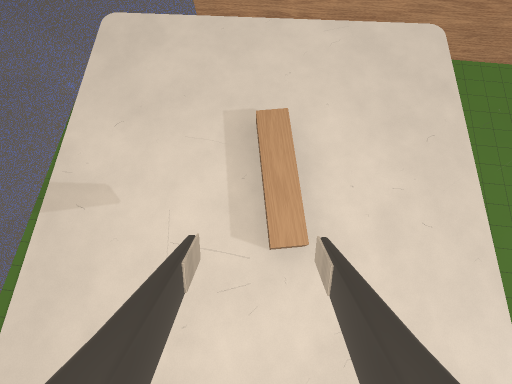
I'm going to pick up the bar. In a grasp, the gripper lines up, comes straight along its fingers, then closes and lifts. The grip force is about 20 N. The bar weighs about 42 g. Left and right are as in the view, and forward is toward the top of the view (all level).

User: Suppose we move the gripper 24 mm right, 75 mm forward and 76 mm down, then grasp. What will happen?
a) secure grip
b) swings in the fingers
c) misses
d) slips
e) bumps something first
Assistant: a

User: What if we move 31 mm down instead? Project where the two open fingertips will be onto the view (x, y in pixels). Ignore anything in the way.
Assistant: (211, 250) and (303, 252)

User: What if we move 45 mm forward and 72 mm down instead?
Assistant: (223, 197) and (291, 198)
